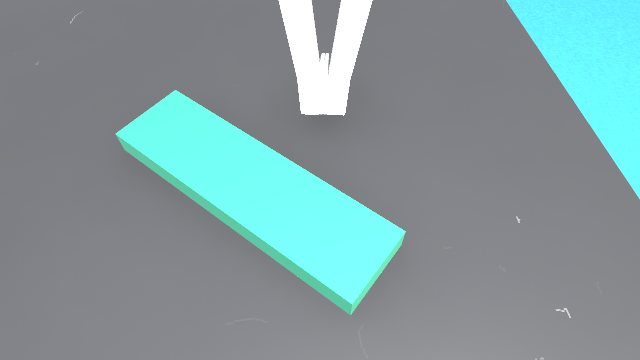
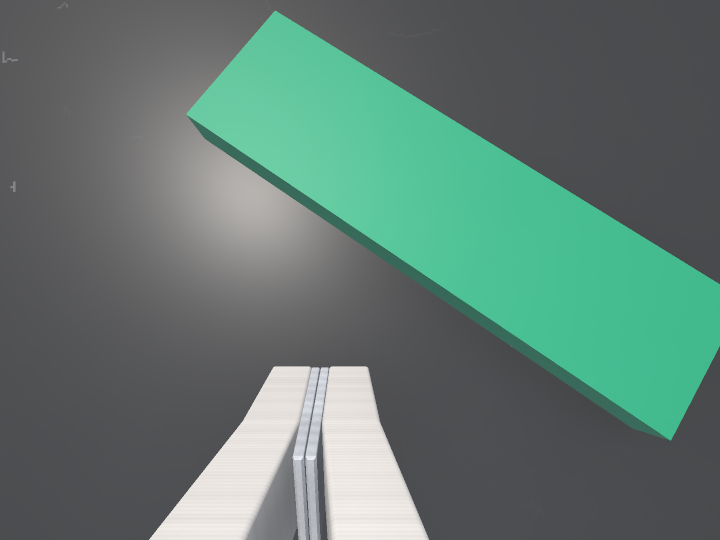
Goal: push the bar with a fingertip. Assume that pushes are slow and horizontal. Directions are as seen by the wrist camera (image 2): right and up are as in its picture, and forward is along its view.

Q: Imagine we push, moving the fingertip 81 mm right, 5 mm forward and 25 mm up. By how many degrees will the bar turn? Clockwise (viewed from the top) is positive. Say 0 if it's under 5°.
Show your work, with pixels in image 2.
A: The push goes from (321, 404) to (621, 306).
In image 2, it goes mostly right.
The center of mass is at (446, 210).
The push's line passes below the center of mass.
Pushing right, below the center of mass, turns it counterclockwise.
Answer: -21
